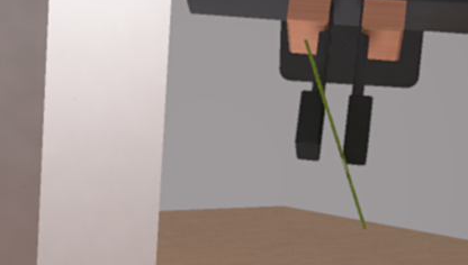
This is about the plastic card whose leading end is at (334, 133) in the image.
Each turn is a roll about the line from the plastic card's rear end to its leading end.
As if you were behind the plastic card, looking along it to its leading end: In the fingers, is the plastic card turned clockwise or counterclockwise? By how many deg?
clockwise, 23 deg
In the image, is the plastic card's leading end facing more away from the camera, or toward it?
toward
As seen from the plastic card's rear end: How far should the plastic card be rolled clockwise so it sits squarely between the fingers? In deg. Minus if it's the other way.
-23
